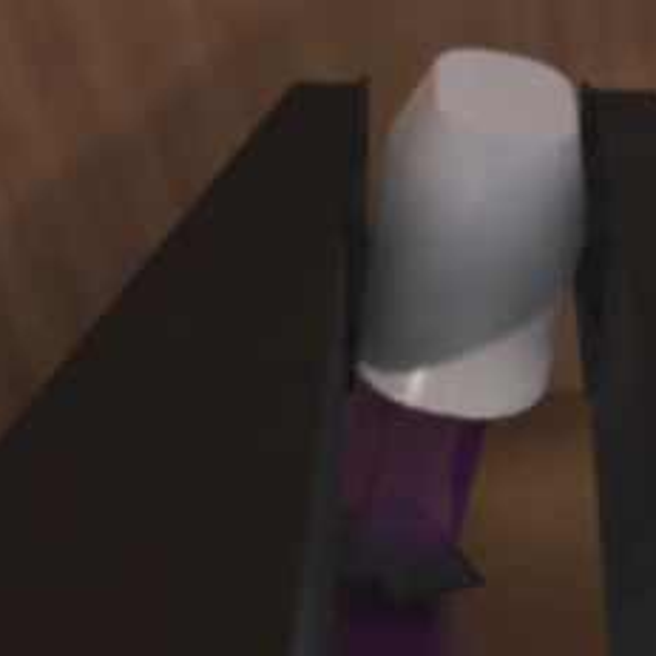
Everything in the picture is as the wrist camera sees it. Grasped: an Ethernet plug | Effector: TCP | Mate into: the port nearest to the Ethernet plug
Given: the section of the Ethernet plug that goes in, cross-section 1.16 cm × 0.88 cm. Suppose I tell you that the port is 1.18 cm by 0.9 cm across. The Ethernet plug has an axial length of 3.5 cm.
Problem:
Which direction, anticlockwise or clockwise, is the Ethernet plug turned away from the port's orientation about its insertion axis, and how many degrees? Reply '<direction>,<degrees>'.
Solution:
clockwise,26
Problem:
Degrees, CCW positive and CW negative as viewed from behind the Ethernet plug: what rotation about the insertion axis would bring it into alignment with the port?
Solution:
26°
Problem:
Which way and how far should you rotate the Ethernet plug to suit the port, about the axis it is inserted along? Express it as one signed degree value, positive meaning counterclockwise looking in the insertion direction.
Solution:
+26°
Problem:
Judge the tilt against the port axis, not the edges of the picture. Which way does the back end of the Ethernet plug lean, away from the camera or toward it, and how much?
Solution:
Toward the camera, 7 degrees.
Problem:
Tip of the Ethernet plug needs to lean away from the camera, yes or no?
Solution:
No
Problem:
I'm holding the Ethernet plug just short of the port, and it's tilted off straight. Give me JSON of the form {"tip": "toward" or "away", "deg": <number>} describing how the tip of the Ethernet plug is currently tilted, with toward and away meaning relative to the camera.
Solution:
{"tip": "away", "deg": 7}
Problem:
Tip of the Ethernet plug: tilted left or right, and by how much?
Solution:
Left by 8°
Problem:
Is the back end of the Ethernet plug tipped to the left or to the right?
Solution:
right
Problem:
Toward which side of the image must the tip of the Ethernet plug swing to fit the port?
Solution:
Right
